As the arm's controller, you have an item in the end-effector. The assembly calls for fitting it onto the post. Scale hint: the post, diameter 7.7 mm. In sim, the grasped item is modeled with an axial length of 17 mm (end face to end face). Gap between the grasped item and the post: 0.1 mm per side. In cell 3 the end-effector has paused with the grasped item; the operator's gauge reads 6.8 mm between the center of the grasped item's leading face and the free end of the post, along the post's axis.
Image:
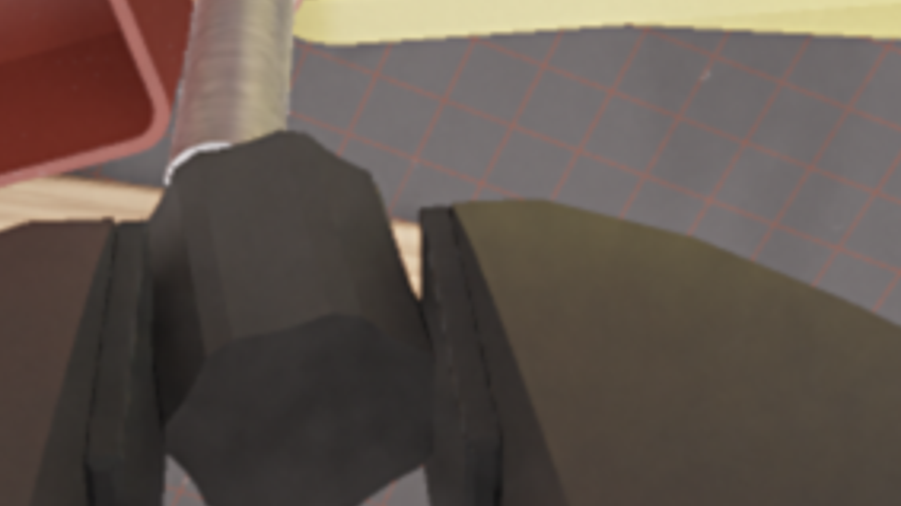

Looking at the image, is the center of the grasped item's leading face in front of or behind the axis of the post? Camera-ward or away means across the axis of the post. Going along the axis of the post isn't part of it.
in front
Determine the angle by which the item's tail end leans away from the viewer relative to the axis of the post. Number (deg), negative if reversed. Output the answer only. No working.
-4
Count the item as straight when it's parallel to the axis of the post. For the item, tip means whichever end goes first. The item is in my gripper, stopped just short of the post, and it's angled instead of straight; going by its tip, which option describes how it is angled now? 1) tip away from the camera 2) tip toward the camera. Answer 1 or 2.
1
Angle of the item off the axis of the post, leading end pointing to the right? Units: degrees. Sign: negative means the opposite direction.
-11
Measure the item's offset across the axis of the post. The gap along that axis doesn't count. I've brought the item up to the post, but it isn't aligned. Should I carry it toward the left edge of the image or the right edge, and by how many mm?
The left edge, 2.7 mm
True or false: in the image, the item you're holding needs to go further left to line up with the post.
True
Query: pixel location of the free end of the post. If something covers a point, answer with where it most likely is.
(223, 189)
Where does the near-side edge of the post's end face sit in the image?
(227, 143)
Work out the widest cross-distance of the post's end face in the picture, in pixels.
116 px
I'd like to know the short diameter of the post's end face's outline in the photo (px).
89 px
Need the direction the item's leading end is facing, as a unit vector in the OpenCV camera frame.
[-0.17, -0.54, 0.82]
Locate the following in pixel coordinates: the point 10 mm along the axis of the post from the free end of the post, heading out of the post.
(211, 293)
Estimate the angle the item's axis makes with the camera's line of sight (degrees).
39°
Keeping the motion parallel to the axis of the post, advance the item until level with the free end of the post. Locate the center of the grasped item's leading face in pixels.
(267, 161)
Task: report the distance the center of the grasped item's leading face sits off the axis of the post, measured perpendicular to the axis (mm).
3.8 mm
